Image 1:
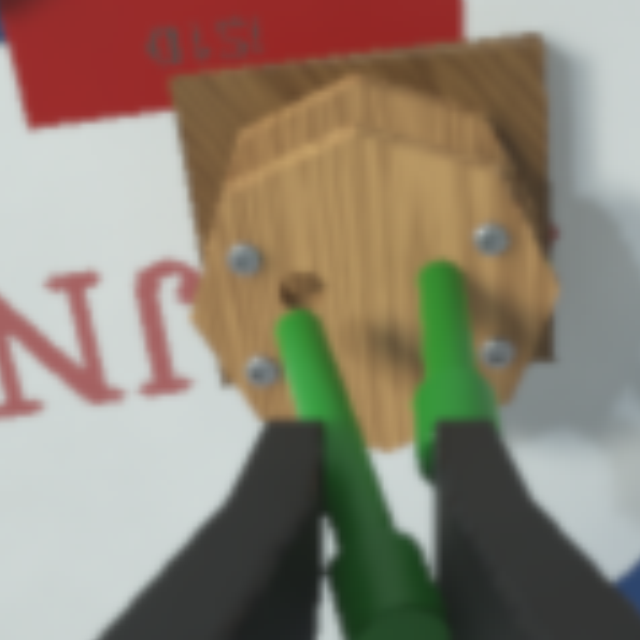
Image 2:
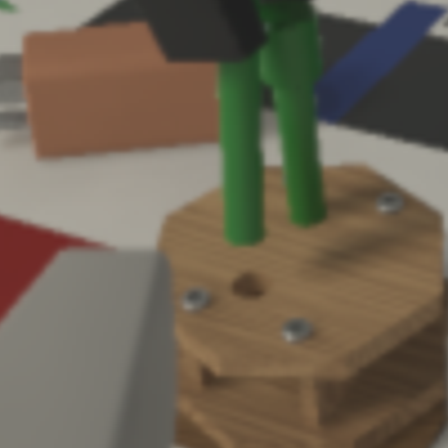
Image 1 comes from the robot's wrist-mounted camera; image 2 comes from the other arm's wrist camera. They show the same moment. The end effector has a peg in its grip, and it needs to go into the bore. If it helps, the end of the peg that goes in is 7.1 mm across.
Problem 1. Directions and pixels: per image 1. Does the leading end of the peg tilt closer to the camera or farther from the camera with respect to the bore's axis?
Farther
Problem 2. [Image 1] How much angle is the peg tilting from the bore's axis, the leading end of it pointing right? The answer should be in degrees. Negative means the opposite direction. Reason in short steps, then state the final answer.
Leading end at [299, 330]
50 mm back along its center line: [370, 550]
If it were straight, that would be at [277, 572]
The difference has a component of 90.0 px right
At about 9.17 px/mm, that's 90.0 / 9.17 = 9.8 mm
Its rear end leans asin(9.8 / 50) = 11° that way, so its leading end points left
Final answer: -11
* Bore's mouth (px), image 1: [302, 291]
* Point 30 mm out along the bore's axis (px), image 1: [292, 405]
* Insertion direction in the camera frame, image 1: [-0.01, -0.44, 0.90]
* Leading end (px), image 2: [245, 236]
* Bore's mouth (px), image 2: [252, 284]
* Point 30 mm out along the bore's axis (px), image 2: [231, 150]
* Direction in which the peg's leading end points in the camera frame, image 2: [0.01, 0.88, 0.47]
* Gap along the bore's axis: 11.2 mm
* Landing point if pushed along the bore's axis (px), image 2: [252, 284]
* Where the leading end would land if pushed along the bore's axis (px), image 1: [302, 292]
